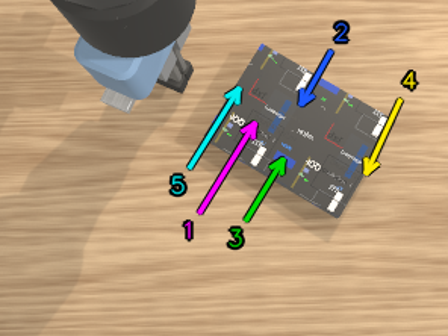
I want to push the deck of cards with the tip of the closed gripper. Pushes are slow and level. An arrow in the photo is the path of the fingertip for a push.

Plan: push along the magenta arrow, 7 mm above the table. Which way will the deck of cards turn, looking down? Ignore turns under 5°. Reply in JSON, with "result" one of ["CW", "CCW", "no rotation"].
{"result": "CW"}
